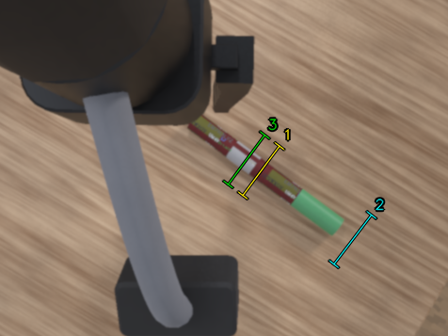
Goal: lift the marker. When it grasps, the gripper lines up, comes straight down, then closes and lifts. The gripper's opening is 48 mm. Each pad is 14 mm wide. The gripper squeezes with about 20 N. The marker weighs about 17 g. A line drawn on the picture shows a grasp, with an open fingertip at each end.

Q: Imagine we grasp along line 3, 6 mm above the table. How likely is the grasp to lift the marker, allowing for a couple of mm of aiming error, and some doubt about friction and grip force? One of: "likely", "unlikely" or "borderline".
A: likely
